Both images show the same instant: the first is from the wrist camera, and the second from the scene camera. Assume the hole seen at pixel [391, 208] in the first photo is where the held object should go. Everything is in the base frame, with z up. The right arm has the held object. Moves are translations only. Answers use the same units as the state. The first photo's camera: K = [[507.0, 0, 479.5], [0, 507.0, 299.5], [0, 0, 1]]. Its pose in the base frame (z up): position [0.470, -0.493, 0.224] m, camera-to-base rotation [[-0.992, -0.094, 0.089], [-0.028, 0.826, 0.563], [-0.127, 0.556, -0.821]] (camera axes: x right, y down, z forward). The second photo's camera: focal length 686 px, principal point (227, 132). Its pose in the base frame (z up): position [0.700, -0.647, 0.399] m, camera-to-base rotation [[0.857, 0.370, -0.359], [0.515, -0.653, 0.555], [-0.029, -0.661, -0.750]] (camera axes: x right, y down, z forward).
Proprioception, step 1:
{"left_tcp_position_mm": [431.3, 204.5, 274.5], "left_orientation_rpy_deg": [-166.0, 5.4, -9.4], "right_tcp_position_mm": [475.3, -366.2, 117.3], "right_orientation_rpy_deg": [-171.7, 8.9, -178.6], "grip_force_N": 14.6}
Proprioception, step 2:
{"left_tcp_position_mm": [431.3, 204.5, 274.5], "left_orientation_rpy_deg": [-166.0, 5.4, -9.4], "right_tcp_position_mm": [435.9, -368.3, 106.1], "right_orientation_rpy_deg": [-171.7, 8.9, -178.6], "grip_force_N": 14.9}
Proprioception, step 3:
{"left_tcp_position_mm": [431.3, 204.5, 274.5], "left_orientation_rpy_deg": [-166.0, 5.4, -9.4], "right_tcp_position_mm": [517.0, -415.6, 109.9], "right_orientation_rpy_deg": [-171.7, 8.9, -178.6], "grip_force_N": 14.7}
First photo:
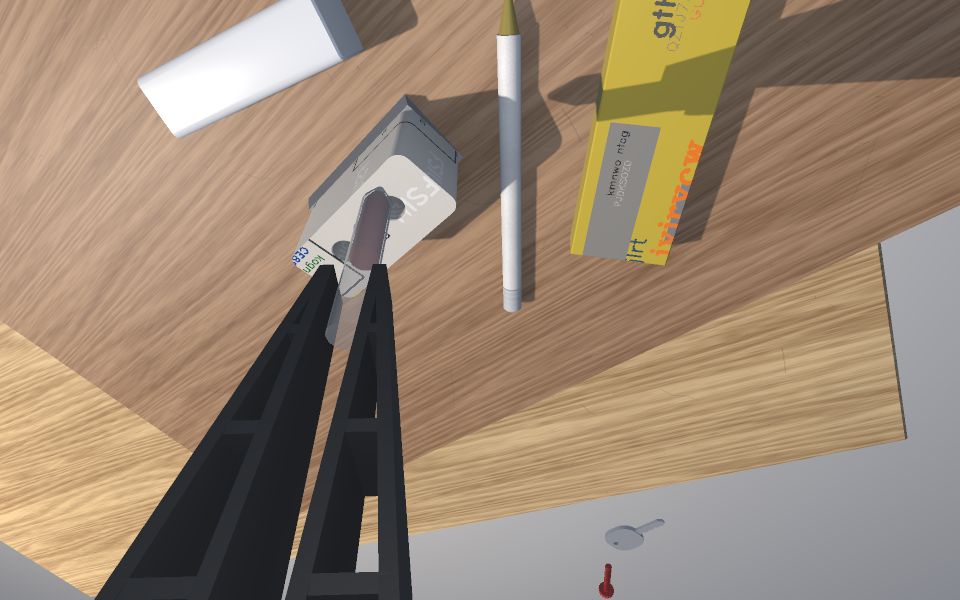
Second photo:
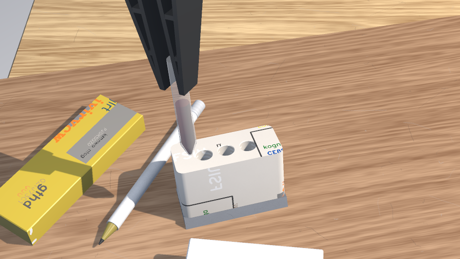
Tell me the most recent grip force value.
14.7 N
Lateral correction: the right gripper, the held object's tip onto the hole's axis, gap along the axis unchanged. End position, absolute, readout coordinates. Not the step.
[516.1, -400.0, 107.5]
